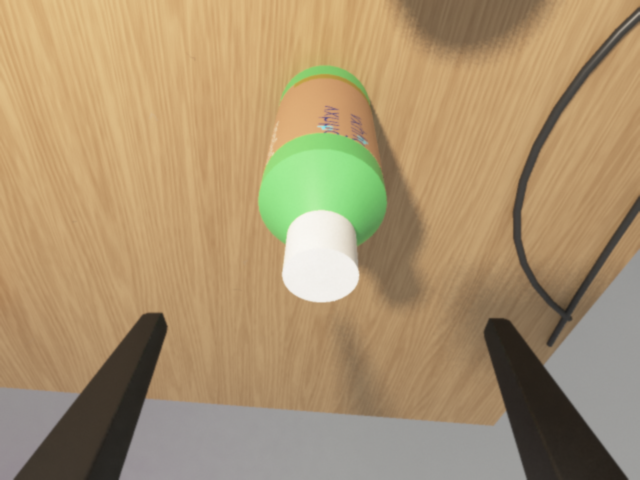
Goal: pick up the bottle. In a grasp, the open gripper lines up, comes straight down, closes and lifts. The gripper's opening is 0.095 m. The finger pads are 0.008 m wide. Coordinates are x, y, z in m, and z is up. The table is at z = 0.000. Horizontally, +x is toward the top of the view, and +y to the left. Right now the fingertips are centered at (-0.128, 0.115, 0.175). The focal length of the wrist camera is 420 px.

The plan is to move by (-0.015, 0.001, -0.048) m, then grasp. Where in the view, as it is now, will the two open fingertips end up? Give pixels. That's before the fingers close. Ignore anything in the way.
(206, 249) and (440, 252)

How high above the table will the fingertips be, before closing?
0.127 m

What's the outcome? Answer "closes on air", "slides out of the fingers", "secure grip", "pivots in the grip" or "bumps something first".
secure grip

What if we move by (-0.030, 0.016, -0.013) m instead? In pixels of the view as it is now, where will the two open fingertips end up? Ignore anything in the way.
(152, 344) and (411, 348)

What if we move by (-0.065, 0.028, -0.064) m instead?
(177, 299) and (362, 302)

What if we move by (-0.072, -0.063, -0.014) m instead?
(358, 401) and (580, 406)

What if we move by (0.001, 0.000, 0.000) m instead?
(164, 317) and (487, 322)

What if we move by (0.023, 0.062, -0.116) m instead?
(97, 93) and (296, 95)

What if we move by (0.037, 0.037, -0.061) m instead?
(88, 115) and (358, 117)

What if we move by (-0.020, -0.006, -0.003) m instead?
(201, 352) and (486, 357)
